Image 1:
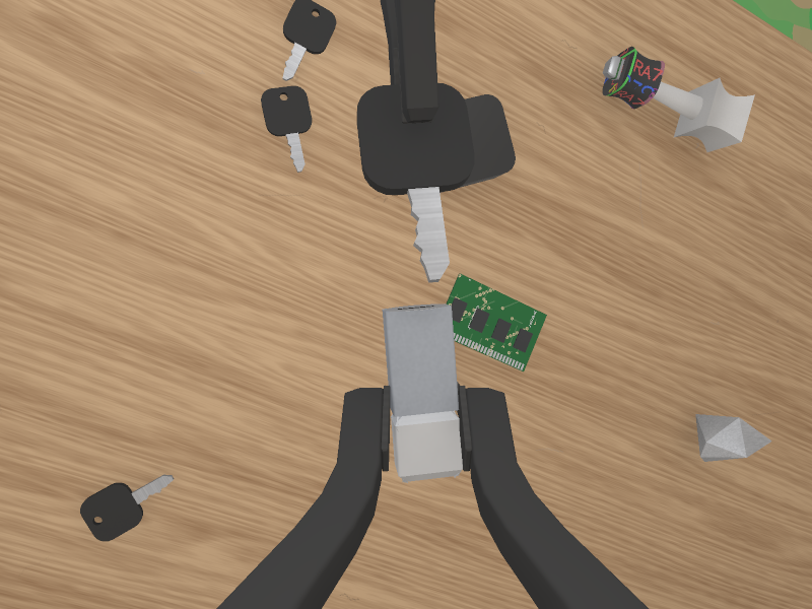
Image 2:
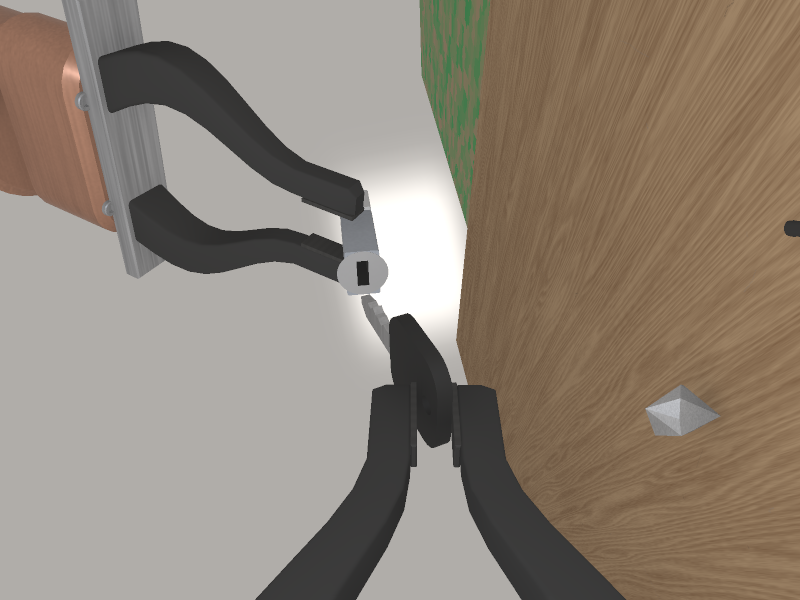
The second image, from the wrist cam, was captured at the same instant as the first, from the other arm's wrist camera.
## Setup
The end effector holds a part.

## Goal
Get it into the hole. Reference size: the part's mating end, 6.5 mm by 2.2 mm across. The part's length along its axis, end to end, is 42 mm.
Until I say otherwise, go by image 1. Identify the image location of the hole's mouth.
(416, 307)
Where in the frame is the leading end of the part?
(434, 280)
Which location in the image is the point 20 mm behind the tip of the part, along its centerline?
(421, 185)
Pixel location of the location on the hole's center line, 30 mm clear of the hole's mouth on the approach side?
(404, 151)
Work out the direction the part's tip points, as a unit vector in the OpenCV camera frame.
[0.12, 0.97, -0.20]
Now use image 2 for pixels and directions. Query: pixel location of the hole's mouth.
(362, 273)
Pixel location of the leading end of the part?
(365, 298)
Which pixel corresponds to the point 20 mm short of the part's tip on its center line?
(398, 348)
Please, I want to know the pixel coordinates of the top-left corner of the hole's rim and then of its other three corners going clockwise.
(356, 261), (368, 260), (369, 284), (357, 285)
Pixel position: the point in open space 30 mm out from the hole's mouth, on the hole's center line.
(374, 357)
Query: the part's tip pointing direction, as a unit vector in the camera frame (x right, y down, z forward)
[-0.40, -0.54, 0.74]
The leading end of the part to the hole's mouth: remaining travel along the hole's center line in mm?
4.9 mm
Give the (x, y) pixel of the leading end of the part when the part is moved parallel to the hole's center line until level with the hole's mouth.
(363, 286)
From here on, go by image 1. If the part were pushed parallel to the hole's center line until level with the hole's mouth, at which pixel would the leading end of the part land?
(436, 305)
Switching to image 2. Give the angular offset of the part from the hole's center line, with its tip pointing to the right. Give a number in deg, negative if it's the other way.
-16
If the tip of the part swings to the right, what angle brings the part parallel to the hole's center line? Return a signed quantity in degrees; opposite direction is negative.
16
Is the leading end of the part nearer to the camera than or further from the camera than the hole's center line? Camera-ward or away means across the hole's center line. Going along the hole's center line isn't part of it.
Further
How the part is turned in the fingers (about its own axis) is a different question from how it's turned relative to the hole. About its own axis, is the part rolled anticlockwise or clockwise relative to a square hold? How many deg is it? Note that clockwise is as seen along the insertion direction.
0°
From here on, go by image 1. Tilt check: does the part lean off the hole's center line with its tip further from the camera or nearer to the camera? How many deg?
16° nearer
